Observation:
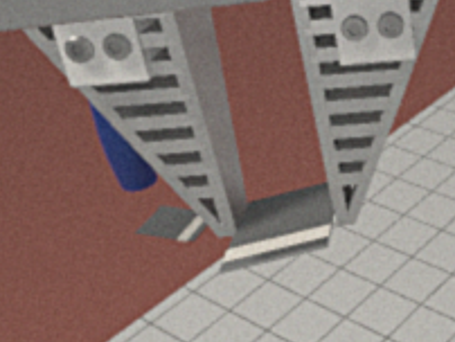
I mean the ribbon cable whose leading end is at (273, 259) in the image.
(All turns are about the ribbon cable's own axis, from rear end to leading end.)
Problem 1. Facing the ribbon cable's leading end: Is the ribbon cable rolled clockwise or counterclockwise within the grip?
counterclockwise
